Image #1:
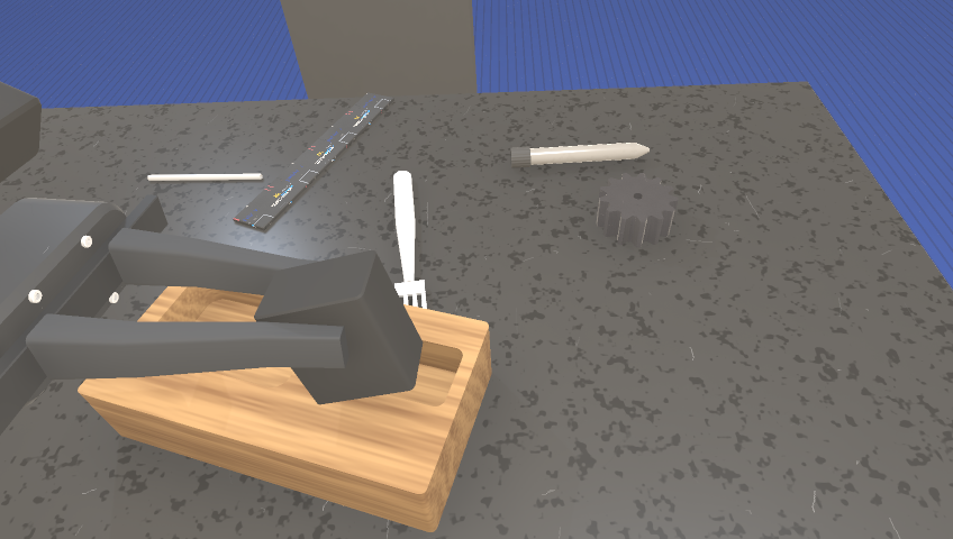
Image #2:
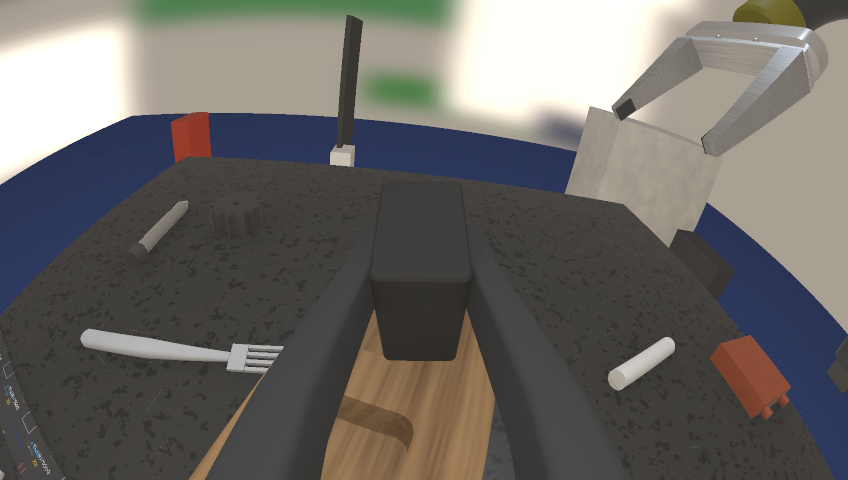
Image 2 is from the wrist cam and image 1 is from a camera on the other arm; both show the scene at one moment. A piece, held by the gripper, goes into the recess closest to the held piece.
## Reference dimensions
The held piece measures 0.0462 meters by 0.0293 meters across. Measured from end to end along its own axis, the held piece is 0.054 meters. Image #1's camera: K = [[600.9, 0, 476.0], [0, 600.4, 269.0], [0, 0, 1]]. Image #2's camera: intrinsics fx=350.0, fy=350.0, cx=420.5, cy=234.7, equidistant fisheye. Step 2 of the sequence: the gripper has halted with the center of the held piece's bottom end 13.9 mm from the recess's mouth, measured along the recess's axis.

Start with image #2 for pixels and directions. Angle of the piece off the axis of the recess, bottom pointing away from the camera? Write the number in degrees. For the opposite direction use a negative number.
15
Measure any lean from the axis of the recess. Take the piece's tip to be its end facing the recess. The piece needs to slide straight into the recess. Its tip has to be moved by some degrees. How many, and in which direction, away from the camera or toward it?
15 degrees, toward the camera.
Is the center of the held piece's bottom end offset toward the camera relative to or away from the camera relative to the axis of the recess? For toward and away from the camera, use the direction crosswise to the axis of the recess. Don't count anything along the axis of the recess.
Toward
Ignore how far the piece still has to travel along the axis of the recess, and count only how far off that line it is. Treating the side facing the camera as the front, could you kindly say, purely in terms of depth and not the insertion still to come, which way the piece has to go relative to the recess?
Toward the back
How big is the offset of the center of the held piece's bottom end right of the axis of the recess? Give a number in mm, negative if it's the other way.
14
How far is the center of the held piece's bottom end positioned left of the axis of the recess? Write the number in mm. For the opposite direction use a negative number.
-14
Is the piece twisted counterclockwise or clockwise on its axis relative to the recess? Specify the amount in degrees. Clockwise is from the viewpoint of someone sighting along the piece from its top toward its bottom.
Counterclockwise, 15°
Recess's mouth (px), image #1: (404, 366)
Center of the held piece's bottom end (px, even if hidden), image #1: (371, 372)
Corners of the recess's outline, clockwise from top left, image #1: (370, 328), (465, 350), (442, 408), (341, 382)
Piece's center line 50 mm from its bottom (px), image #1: (320, 290)
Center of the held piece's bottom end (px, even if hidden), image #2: (420, 313)
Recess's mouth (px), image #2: (389, 315)
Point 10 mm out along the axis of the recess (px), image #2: (391, 300)
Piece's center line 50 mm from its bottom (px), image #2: (421, 231)
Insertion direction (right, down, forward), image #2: [-0.13, 0.85, 0.50]
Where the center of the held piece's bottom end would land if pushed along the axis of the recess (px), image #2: (416, 335)
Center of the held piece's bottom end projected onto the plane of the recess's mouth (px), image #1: (376, 389)
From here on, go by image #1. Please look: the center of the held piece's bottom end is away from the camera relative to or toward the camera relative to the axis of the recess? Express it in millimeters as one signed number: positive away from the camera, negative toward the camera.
-8
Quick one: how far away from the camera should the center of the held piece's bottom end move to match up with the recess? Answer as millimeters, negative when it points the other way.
8
